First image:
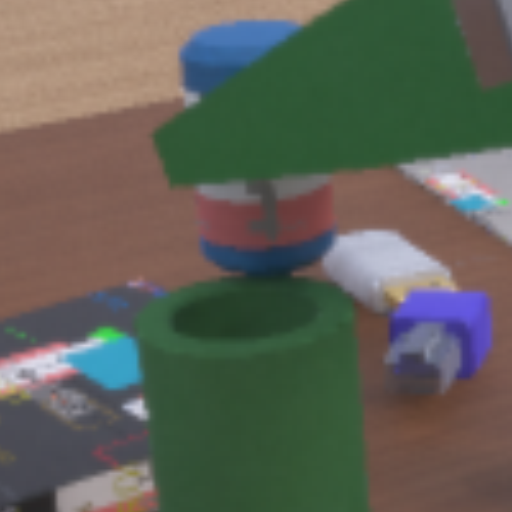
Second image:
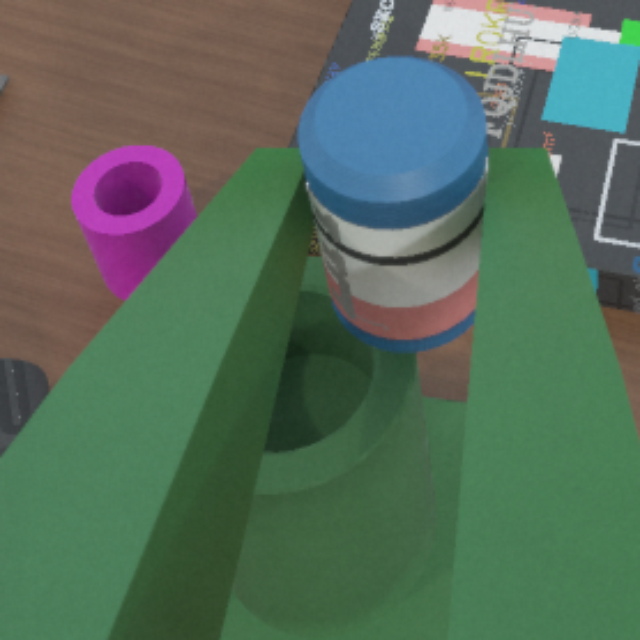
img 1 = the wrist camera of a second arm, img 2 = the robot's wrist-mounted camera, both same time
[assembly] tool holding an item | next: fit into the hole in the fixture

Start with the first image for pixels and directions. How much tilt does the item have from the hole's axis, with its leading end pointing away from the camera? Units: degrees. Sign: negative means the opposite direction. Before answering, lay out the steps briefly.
If it were straight, the item would be seen about 71° from end-on
It's seen about 71° from end-on
Its upper end leans 71 - 71 = 0°
Final answer: 0
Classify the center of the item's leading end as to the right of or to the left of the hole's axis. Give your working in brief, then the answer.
Leading end at (269, 257), hole at (244, 311)
Gap along the axis ≈ 1.8 mm
Pushed straight in, it lands at (270, 268)
Its miss has a component of 30.6 px to the right
Scale that way ≈ 6.81 px/mm
Offset = 30.6 / 6.81 = 4.5 mm
Final answer: right
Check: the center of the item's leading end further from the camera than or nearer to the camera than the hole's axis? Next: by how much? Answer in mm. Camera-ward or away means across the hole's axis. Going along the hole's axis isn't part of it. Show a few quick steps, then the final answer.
The first image: leading end at (269, 257), hole at (244, 311)
The second image: leading end at (412, 288), hole at (285, 364)
Let g be the gap along the axis, d the offset away from the first image's camera, and s the offset to the right in the first image
s ≈ 4.5 mm
In the first image it looks 7.7 mm out along the axis: 0.94 g + 0.35 d = 7.7
In the second image it looks 17.4 mm across the axis (right is positive): 0.9 d + 0.43 s = 17.4
Solving: g = 1.8 mm, d = 17.2 mm
Final answer: further, 17.2 mm
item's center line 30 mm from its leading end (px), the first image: (250, 59)
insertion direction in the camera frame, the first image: [0.05, 0.89, 0.45]
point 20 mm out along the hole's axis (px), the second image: (259, 272)
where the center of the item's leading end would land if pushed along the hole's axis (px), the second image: (413, 296)
